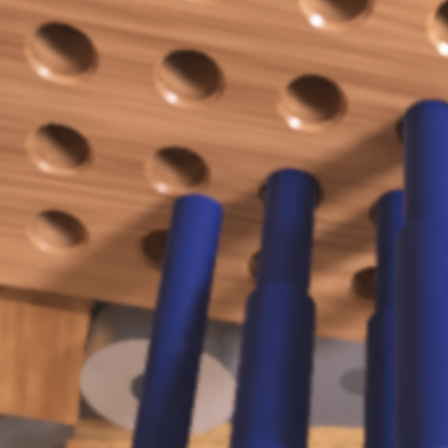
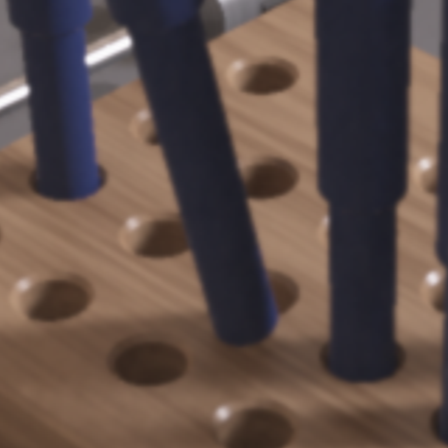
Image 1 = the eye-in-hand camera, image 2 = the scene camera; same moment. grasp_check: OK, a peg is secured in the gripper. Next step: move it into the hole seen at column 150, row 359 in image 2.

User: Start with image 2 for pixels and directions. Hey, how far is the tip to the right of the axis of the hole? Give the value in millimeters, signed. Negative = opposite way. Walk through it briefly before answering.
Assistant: Tip at [245, 322], hole at [150, 359]
Gap along the axis ≈ 0.9 mm
Pushed straight in, it lands at [245, 328]
Its miss has a component of 97.2 px to the right
Scale that way ≈ 9.73 px/mm
Offset = 97.2 / 9.73 = 10.0 mm
So: +10.0

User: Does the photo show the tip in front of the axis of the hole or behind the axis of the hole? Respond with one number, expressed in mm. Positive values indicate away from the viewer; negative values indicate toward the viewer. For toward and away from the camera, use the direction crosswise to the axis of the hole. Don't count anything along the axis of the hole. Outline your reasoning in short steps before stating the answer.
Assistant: Image 2: tip at [245, 322], hole at [150, 359]
Image 1: tip at [198, 208], hole at [167, 251]
Let g be the gap along the axis, d the offset away from image 2's camera, and s the offset to the right in image 2
s ≈ 10.0 mm
In image 2 it looks 3.1 mm out along the axis: 0.78 g + 0.63 d - 0.02 s = 3.1
In image 1 it looks -6.6 mm out along the axis: 0.72 g - 0.44 d - 0.54 s = -6.6
Solving: g = 0.9 mm, d = 4.2 mm
So: +4.2

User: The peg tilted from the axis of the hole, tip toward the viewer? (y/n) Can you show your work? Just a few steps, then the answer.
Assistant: If it were straight, the peg would be seen about 52° from end-on
It's seen about 45° from end-on
Its tail end leans 52 - 45 = 7° toward the viewer, so its tip points away from the viewer
So: No
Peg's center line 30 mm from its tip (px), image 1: [166, 406]
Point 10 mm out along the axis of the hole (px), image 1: [157, 303]
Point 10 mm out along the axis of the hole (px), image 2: [143, 280]
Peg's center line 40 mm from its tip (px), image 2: [162, 18]
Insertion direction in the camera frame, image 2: [-0.02, 0.74, 0.68]
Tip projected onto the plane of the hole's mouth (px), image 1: [198, 204]

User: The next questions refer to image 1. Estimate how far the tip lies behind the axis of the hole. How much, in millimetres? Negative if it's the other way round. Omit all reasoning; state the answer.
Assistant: -10.3

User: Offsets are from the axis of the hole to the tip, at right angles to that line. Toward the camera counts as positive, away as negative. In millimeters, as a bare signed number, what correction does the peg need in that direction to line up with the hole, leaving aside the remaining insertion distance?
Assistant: -10.3
